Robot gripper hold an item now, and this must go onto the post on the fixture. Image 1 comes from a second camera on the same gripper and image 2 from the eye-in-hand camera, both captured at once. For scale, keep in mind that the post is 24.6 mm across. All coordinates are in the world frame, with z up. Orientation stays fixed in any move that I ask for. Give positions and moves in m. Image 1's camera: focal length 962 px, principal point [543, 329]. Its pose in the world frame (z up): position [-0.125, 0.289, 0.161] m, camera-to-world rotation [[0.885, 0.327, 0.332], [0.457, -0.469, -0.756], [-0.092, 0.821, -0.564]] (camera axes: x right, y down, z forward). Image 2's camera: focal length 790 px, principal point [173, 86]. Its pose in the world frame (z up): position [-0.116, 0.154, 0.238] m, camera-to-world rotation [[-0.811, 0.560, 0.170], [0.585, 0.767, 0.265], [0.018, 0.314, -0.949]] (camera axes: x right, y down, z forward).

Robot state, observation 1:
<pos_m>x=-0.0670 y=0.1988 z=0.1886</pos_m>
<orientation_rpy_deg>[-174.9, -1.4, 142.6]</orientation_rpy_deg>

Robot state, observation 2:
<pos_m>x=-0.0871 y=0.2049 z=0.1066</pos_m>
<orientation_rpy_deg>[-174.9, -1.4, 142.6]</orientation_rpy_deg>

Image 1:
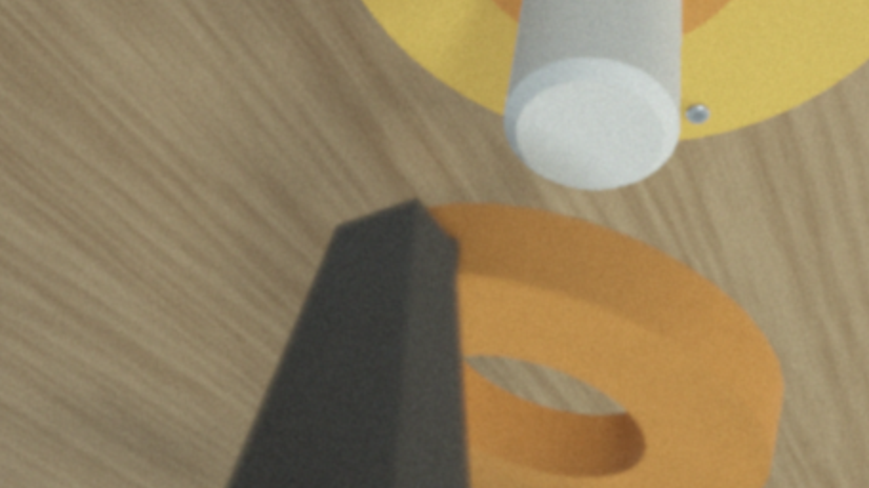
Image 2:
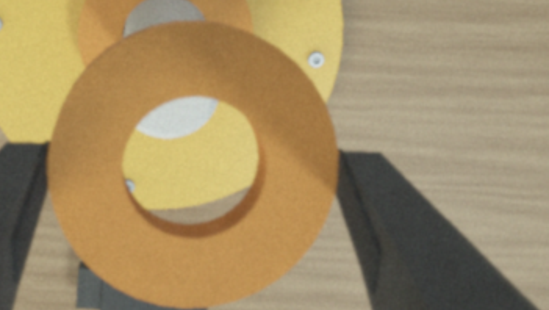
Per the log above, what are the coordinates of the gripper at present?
x=-0.0871 y=0.2049 z=0.1066
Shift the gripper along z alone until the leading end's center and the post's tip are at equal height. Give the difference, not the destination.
x=0.0000 y=0.0000 z=-0.0383
